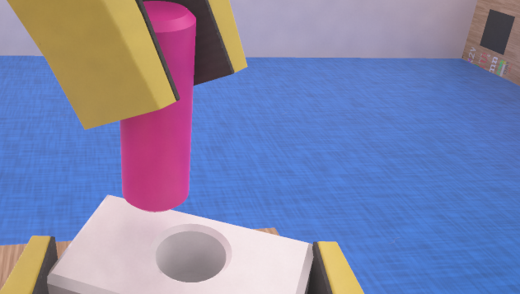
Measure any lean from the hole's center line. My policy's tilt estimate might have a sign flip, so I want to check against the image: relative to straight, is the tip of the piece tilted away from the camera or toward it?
The tip is tilted toward the camera.
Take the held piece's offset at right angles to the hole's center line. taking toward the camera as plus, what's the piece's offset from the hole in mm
-10 mm
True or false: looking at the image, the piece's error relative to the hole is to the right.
False
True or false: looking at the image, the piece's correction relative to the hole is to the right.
True
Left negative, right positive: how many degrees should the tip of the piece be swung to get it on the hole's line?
2.3°
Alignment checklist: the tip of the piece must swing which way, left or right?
right
